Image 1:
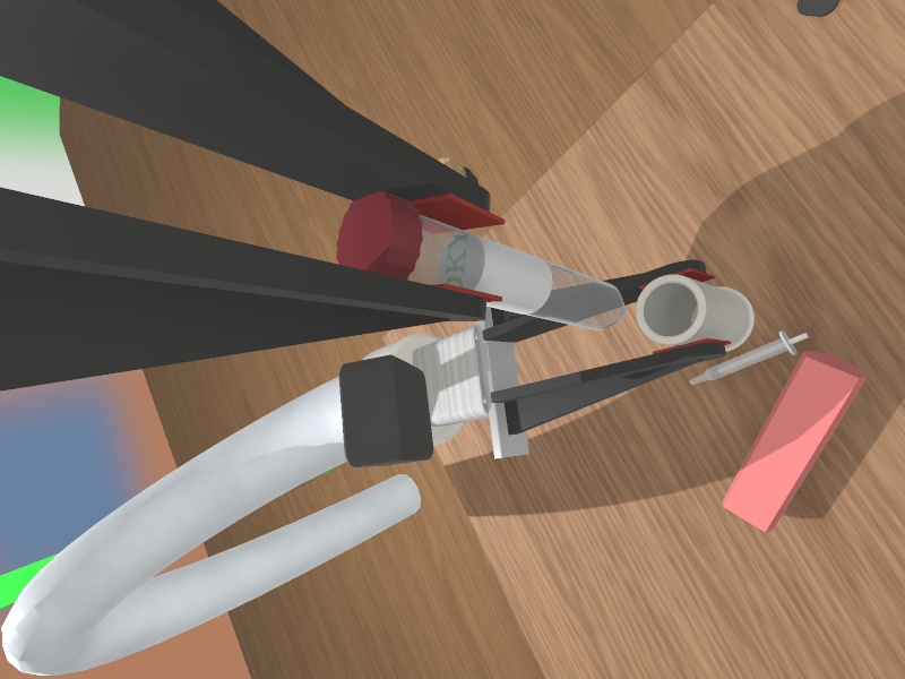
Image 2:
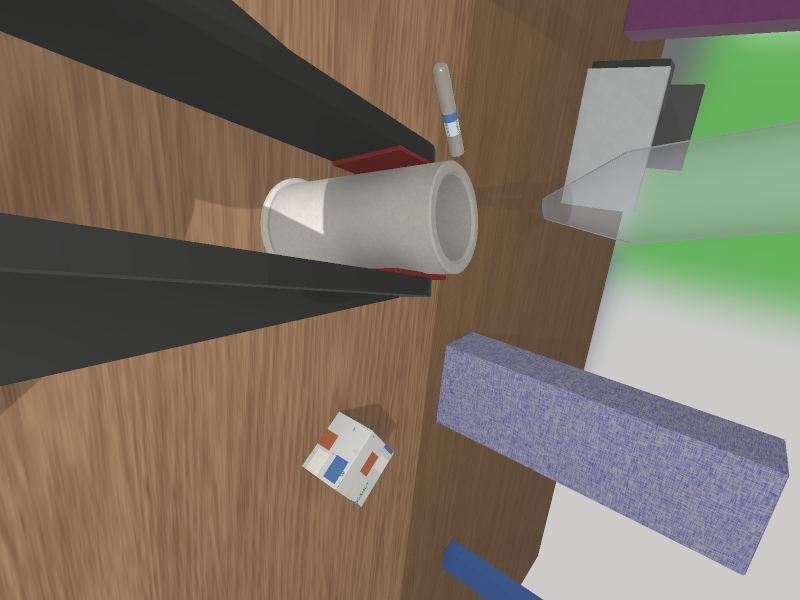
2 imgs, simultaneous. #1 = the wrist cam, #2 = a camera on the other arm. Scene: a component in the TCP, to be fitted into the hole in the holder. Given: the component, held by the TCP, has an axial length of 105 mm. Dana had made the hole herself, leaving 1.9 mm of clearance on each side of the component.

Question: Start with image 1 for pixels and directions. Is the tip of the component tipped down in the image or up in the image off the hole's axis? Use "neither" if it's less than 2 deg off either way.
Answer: down
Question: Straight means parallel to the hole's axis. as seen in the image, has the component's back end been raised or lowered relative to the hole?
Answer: it's been raised.
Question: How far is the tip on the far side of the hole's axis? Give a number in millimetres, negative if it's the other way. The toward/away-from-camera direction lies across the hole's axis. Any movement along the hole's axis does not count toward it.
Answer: 6
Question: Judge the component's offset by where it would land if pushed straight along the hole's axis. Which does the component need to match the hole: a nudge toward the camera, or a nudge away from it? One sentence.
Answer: It needs a nudge toward the camera.
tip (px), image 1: (621, 312)
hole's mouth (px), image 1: (668, 309)
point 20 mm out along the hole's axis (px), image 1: (643, 303)
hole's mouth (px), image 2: (456, 218)
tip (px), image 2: (544, 208)
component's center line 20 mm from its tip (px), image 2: (668, 193)
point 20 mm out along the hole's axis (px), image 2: (546, 211)
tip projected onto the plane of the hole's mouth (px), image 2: (441, 216)
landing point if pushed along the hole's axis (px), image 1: (649, 317)
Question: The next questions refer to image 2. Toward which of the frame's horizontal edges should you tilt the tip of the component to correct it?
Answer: Toward the top edge
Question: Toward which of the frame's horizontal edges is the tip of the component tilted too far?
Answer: Toward the bottom edge
